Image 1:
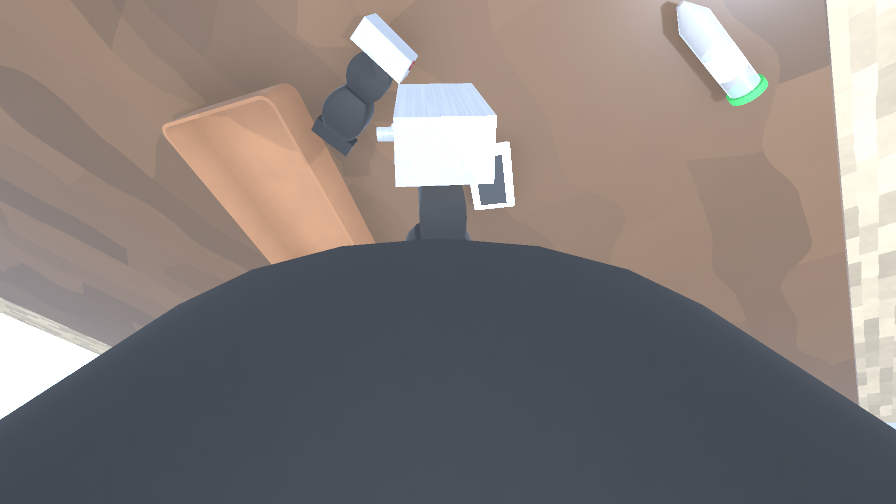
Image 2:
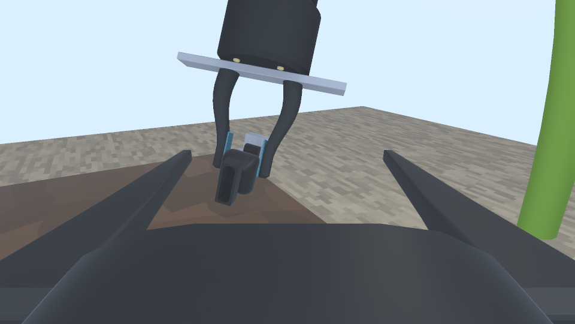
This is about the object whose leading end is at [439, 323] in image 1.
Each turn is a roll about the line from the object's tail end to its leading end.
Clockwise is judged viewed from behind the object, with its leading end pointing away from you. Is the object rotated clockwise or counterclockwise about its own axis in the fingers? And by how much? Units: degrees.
Counterclockwise, 4 degrees

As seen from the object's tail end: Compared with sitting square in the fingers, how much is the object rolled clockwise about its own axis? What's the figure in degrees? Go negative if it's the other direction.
-4
